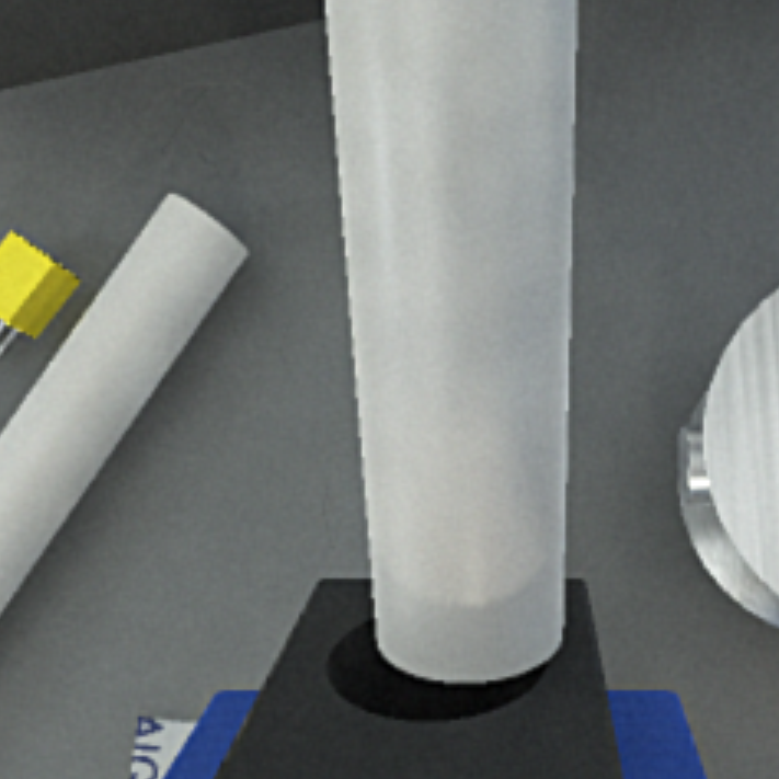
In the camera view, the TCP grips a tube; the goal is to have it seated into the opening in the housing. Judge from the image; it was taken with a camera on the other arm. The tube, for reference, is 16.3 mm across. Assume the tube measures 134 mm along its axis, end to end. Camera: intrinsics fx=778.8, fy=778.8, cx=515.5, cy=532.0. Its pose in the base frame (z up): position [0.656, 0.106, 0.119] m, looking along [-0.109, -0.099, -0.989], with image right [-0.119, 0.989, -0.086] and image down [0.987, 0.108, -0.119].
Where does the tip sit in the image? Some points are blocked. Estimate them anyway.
(470, 630)
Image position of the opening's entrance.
(438, 655)
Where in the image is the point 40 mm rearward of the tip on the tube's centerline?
(455, 120)
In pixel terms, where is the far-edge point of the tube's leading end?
(467, 589)
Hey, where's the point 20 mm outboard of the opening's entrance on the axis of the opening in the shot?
(429, 439)
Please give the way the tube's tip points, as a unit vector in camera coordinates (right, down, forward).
[0.00, 0.92, 0.38]
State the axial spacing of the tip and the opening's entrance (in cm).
0.26 cm
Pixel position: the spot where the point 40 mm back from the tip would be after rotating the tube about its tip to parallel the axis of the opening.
(457, 120)
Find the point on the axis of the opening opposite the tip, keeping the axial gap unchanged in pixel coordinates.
(437, 630)
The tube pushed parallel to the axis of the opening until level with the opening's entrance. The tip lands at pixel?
(471, 656)
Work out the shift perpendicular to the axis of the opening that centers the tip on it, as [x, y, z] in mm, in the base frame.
[0.3, -2.9, 0.1]
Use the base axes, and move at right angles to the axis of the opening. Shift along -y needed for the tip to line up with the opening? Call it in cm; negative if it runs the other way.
+0.29
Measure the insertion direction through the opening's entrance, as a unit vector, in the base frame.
[0.87, 0.06, -0.49]
